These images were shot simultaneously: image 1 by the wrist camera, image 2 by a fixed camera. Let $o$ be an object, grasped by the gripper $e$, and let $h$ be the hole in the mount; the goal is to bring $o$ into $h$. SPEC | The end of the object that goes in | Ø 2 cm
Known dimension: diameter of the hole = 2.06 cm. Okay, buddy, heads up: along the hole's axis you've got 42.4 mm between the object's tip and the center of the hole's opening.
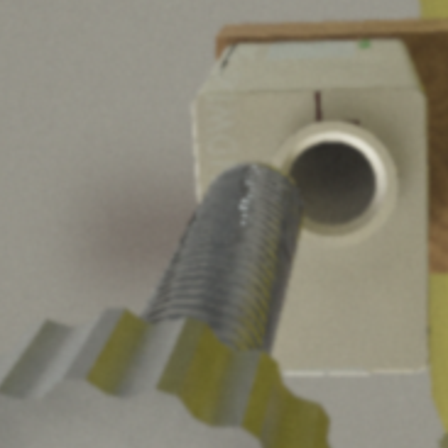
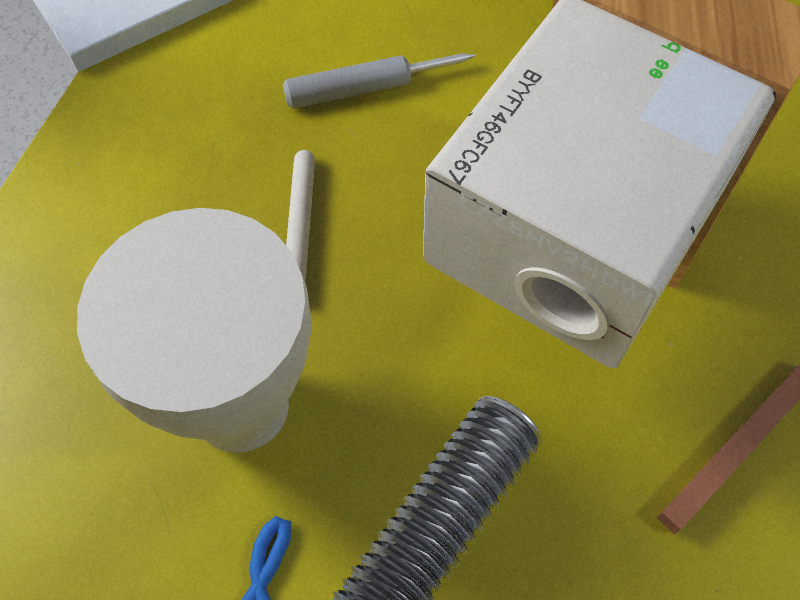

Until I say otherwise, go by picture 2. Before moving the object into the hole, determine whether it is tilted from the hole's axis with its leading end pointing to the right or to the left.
right

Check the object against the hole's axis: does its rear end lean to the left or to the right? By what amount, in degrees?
3° left

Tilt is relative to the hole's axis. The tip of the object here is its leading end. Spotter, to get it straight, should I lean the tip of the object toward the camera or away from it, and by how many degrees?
Toward the camera, 3°

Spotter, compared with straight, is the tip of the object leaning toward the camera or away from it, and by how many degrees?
Away from the camera, 3°

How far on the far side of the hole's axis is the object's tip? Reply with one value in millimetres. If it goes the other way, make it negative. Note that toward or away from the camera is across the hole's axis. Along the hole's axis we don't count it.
-15.2

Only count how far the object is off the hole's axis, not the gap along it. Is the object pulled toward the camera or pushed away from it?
pulled
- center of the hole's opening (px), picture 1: x=332, y=185
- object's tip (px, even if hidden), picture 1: x=254, y=208
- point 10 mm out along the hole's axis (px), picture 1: x=332, y=197
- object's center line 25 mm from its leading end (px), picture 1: x=236, y=255
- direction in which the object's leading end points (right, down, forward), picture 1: [0.06, -0.29, 0.96]
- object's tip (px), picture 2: x=510, y=420
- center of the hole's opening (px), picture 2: x=559, y=306
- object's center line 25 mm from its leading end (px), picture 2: x=454, y=498
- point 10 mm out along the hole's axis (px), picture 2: x=542, y=332
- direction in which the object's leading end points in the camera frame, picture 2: [0.59, -0.69, 0.41]
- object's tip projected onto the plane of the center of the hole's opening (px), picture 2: x=591, y=295
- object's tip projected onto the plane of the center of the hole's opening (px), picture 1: x=267, y=156

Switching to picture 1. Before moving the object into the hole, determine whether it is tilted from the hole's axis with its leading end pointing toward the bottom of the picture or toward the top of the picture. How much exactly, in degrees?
3° up

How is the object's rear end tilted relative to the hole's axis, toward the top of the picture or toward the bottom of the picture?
down
